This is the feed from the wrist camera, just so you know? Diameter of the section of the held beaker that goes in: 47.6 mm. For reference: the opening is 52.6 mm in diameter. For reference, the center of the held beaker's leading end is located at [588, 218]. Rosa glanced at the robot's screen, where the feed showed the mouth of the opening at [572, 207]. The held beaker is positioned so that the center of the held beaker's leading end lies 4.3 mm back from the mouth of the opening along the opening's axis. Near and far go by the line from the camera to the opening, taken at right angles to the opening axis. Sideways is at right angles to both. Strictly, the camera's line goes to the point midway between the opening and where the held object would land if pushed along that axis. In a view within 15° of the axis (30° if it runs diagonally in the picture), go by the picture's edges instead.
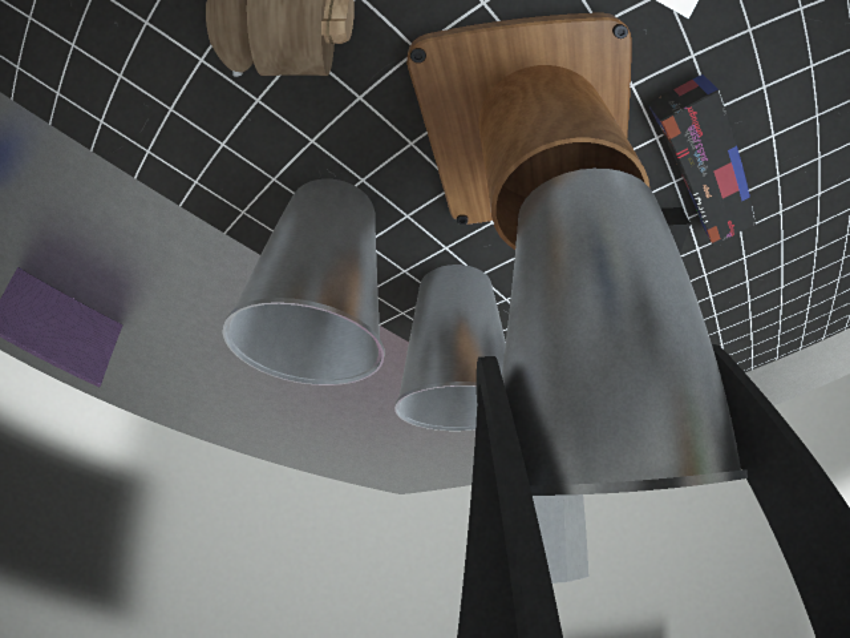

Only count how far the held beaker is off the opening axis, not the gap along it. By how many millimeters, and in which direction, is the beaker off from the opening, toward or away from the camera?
3 mm away from the camera

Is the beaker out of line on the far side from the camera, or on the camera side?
On the far side from the camera, 3 mm.

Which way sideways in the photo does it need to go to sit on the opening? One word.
left

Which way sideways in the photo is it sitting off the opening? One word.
right

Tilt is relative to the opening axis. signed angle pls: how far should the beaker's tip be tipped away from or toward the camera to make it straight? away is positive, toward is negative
+7°

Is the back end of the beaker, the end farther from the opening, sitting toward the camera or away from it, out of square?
Away from it
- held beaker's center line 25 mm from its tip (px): [599, 284]
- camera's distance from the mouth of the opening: 14.5 cm
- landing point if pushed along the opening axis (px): [585, 209]
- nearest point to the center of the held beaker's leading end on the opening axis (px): [575, 215]
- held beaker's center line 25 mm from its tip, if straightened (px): [607, 276]
